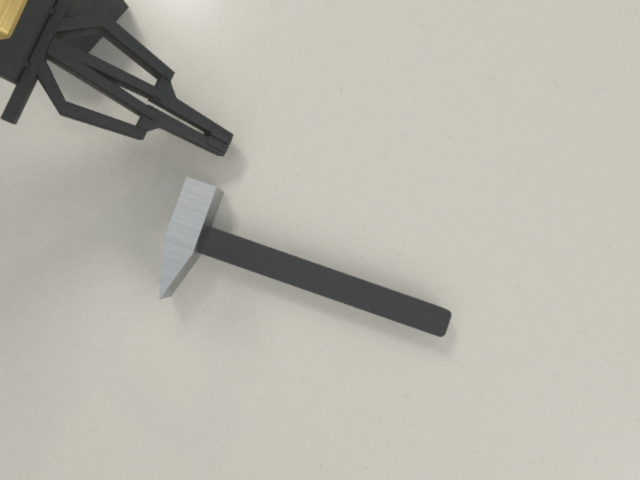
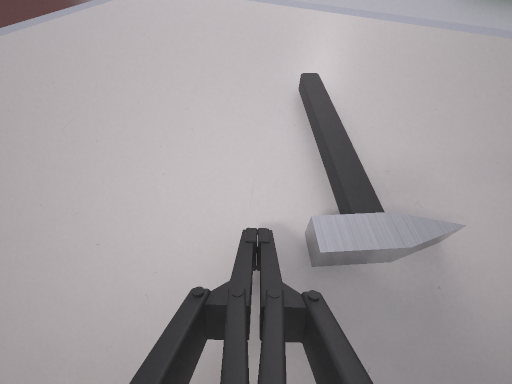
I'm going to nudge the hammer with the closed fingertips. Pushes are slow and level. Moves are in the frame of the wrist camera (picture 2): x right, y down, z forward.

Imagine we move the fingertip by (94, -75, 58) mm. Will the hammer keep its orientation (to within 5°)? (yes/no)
no
